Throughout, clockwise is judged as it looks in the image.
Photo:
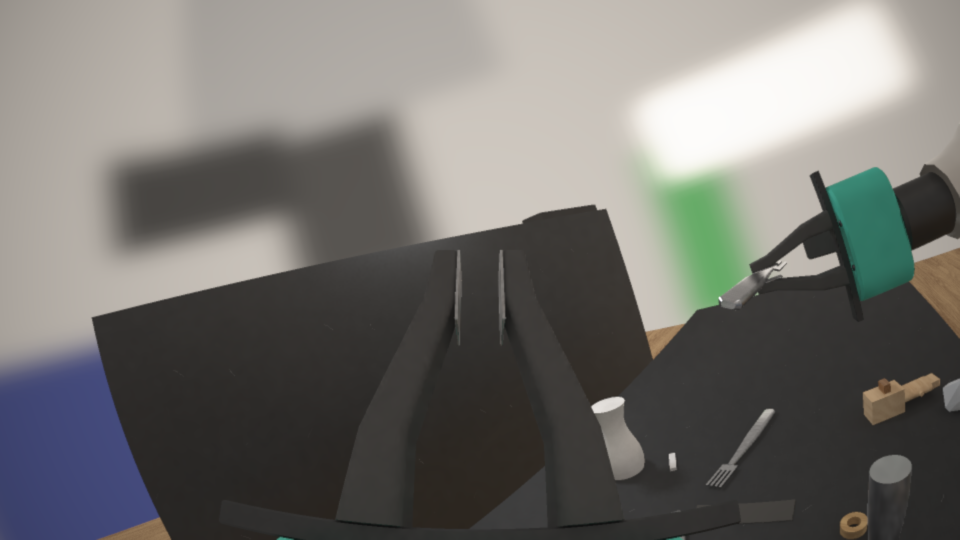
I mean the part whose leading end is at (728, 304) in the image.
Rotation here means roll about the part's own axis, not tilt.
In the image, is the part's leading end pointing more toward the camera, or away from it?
toward

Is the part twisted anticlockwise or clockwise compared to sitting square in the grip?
clockwise
